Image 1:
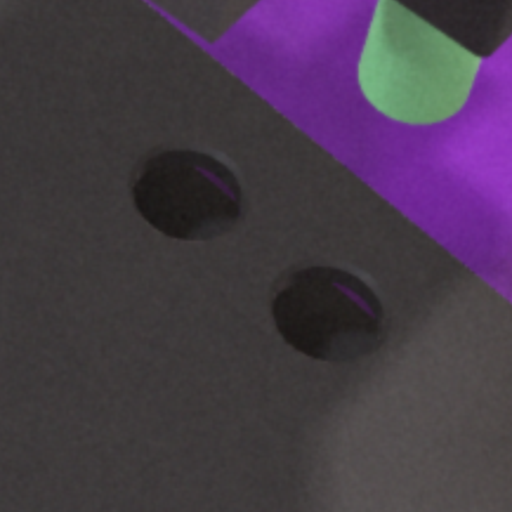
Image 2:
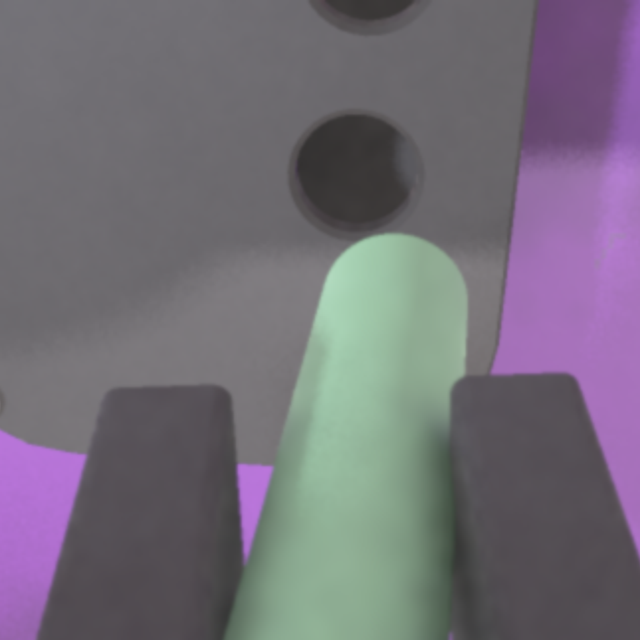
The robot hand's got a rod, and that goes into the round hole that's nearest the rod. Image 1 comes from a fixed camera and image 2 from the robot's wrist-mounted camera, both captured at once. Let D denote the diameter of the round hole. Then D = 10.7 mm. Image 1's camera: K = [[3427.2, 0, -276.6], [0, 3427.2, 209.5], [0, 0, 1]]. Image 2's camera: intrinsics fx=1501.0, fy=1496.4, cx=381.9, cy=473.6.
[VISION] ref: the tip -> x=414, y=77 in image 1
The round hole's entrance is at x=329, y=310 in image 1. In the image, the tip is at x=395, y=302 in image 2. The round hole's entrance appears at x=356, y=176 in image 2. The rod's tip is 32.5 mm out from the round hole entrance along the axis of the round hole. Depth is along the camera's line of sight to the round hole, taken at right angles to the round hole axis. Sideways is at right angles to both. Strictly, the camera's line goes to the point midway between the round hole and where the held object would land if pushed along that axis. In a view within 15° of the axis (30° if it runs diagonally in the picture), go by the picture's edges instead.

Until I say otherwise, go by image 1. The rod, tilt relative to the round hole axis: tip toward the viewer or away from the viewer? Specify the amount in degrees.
Away, 3 deg
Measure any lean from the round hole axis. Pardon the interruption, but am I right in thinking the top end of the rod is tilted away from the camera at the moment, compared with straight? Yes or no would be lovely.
No
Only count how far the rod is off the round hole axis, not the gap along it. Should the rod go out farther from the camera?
No
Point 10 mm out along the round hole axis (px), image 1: x=351, y=252
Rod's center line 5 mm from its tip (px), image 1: x=425, y=45
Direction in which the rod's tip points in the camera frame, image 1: [-0.01, 0.52, 0.85]
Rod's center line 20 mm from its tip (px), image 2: x=372, y=438
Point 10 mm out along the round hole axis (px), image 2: x=353, y=215
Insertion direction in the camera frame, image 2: [0.01, -0.49, 0.87]
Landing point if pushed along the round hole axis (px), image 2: x=396, y=157
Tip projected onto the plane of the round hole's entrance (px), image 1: x=337, y=277
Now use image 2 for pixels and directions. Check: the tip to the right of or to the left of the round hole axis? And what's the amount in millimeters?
Right, 3.4 mm
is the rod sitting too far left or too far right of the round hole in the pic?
too far right
